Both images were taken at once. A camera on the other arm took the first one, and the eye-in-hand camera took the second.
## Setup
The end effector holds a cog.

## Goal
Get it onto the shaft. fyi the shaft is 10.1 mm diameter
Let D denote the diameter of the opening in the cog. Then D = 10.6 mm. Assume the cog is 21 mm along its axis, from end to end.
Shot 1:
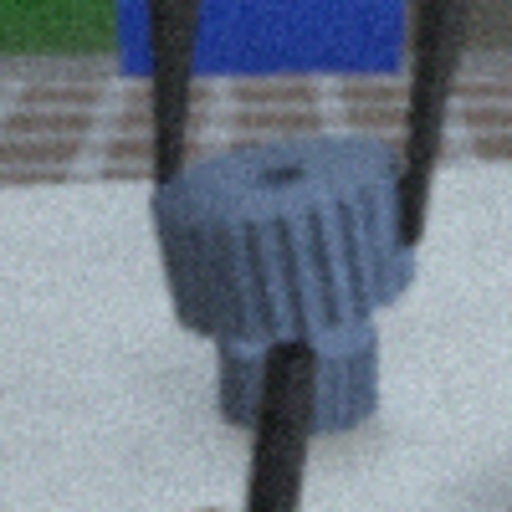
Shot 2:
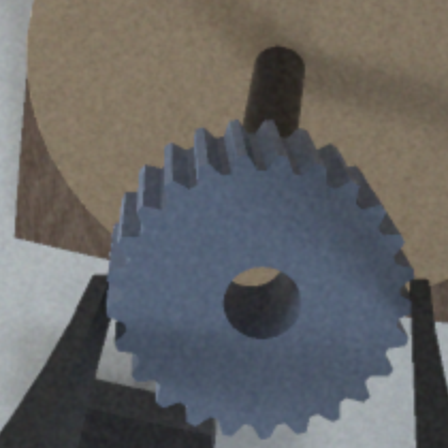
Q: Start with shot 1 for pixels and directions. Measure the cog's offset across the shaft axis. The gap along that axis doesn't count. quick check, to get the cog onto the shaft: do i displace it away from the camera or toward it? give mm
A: away from the camera, 1.7 mm
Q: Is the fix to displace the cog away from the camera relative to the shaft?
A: Yes
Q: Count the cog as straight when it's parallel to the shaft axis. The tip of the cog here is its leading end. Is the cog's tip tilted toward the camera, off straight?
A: No.
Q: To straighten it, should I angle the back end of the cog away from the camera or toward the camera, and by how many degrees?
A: Away from the camera, 14 degrees
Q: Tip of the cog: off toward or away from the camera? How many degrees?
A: Away, 14°
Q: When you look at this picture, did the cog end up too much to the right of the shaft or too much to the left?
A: left
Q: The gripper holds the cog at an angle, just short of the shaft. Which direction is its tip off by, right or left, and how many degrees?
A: Right, 17 degrees
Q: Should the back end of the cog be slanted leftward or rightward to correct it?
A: It should be slanted rightward.
